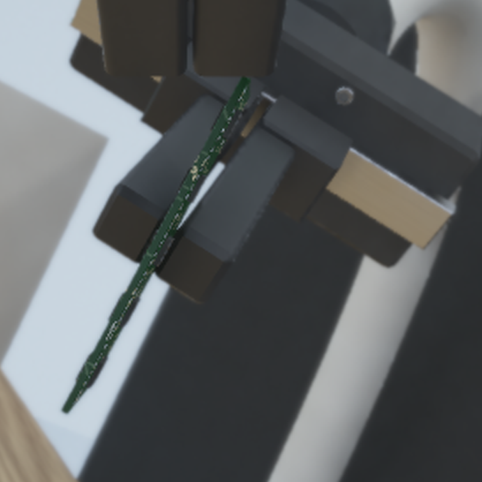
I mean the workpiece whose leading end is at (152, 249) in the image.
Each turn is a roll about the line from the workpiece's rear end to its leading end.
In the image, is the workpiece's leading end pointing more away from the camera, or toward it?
Toward
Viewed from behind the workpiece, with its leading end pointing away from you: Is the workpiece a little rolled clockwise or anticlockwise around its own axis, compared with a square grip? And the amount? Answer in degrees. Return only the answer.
Clockwise, 4°
